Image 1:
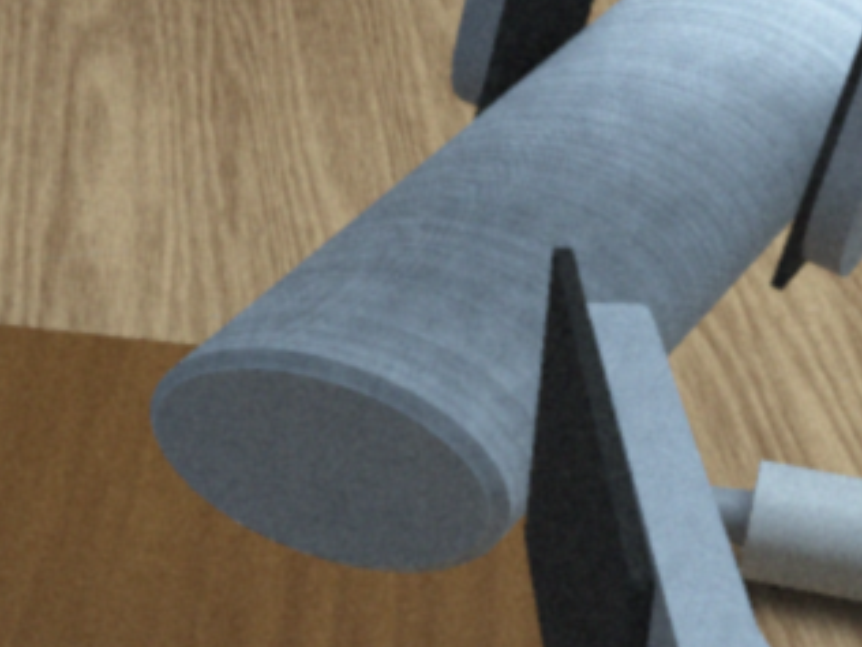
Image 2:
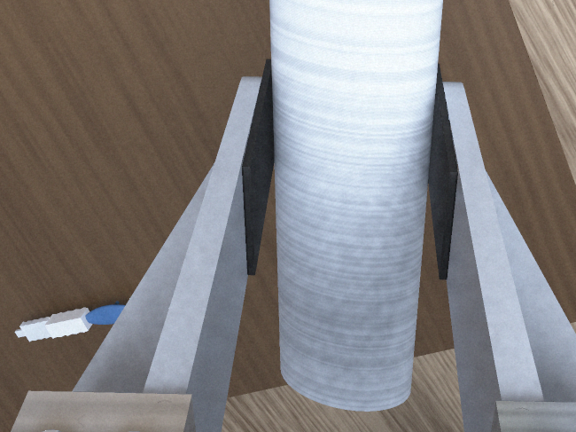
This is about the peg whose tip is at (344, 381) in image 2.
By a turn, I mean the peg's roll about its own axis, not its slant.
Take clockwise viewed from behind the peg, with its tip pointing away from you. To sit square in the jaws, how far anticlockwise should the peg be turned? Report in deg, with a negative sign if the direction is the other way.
16

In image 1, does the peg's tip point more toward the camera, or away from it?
Toward
